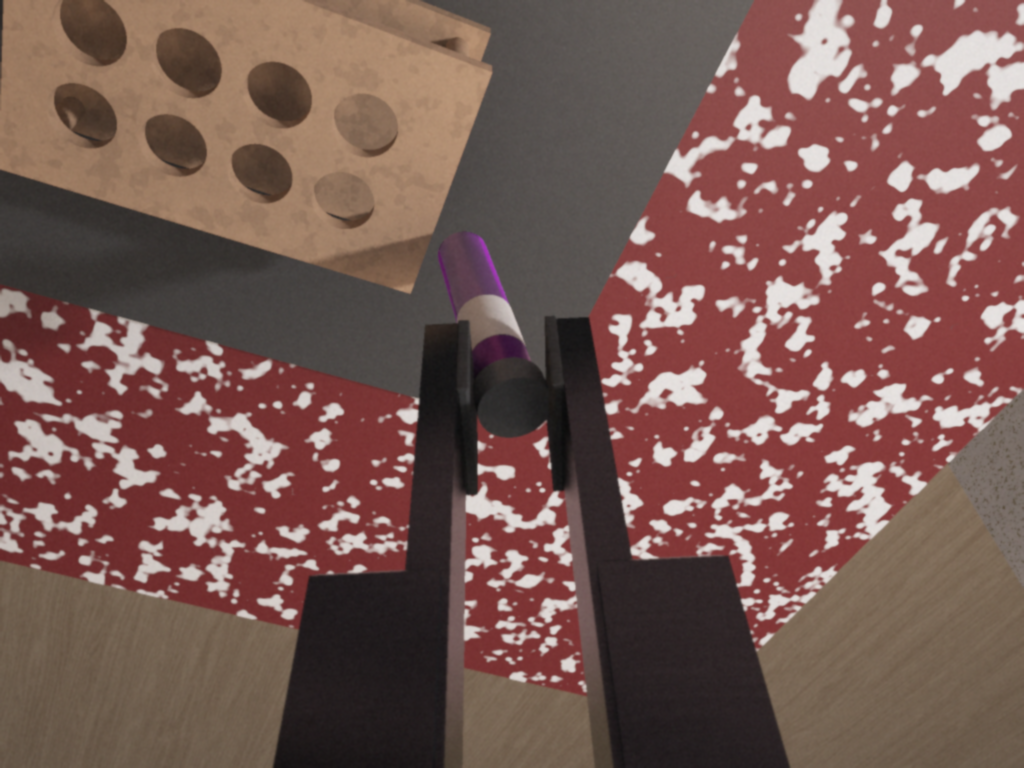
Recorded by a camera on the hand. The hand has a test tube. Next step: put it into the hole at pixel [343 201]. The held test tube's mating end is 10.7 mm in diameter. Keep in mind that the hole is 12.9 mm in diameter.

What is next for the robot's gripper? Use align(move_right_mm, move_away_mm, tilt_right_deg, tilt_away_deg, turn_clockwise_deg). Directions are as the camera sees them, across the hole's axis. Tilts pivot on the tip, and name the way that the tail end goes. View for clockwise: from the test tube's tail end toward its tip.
align(-25.9, -6.8, -10, 3, 0)
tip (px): (461, 252)
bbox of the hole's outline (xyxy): [311, 171, 374, 229]
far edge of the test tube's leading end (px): (458, 271)
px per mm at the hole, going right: 5.0
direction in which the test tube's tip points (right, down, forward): [-0.21, -0.60, 0.77]
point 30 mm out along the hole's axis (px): (323, 277)
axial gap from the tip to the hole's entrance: 1 mm
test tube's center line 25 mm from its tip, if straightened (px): (459, 317)
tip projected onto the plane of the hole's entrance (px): (461, 249)
